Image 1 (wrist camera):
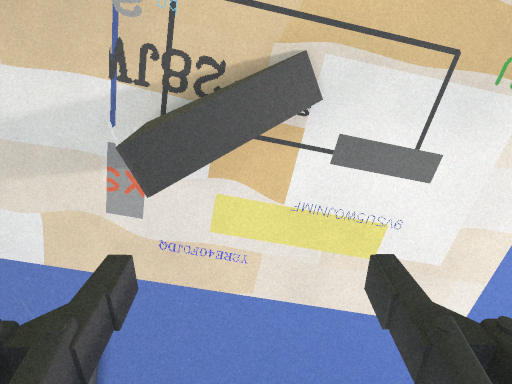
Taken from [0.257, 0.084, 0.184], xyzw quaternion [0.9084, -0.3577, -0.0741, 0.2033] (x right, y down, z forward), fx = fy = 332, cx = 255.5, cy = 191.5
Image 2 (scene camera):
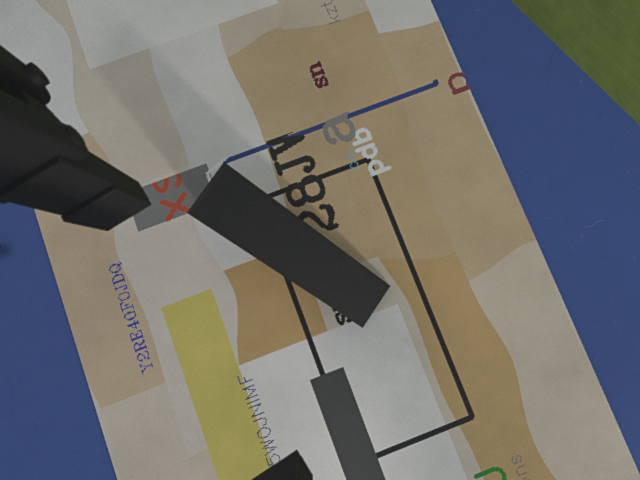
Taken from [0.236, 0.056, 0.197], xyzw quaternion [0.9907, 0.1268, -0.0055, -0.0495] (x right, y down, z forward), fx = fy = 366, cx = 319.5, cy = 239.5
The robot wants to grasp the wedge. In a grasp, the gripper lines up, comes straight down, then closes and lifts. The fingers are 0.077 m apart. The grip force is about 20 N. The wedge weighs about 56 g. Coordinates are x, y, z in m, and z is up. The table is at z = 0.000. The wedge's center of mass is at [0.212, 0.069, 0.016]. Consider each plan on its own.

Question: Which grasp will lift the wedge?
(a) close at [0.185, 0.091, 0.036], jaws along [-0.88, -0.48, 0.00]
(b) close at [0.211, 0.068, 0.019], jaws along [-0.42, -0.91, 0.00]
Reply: (b)
